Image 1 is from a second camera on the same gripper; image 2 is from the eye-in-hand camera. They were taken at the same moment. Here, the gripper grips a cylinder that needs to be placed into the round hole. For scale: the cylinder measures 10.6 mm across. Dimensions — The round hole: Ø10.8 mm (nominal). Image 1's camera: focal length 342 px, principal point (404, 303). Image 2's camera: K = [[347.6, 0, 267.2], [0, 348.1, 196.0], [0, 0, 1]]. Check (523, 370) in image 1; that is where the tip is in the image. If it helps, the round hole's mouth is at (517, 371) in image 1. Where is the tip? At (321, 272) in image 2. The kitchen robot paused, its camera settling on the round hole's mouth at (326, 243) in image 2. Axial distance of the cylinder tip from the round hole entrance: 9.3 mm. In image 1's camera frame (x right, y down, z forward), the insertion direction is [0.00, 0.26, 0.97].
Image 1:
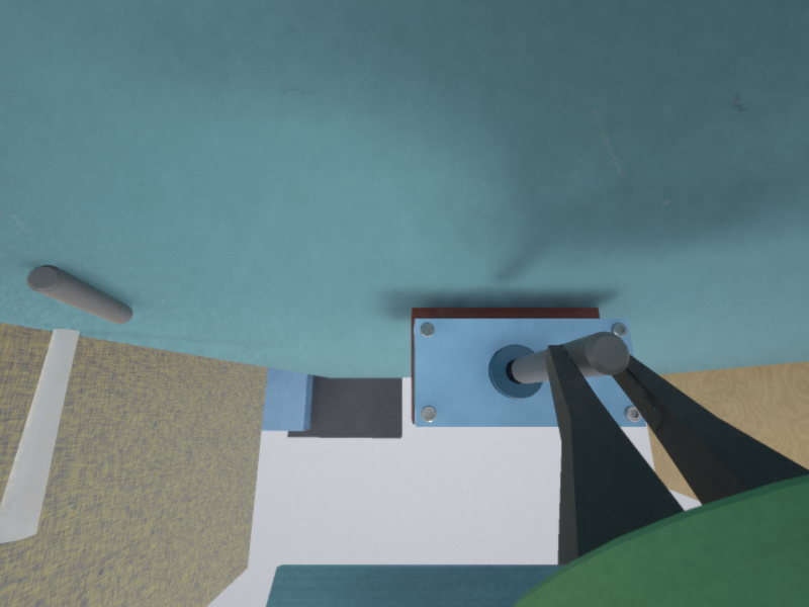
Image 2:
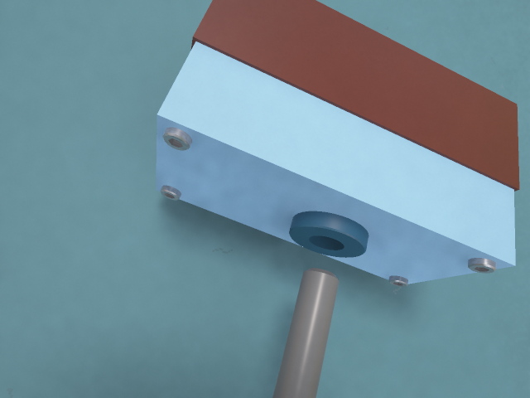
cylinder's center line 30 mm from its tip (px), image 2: (297, 385)

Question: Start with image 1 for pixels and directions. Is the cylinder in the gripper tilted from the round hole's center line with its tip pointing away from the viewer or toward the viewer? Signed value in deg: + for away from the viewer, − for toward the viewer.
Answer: 0

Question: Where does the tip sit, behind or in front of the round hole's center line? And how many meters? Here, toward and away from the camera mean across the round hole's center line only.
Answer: in front, 0.0006 m

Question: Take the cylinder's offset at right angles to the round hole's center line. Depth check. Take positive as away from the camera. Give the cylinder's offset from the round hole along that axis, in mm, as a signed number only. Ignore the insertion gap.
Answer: -0.6
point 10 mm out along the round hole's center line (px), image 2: (319, 274)
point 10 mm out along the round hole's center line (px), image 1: (525, 369)

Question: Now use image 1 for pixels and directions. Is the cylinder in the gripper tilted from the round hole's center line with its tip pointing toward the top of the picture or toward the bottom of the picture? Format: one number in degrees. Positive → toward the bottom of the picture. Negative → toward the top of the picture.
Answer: 0
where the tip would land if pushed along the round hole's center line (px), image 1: (516, 371)
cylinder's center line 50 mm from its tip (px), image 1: (585, 357)
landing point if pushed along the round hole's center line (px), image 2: (328, 243)

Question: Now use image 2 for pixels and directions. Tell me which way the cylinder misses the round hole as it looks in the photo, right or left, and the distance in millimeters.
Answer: Right, 0.7 millimeters

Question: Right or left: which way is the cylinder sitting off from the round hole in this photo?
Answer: right

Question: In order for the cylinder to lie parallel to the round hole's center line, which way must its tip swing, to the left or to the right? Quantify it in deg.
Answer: 0°
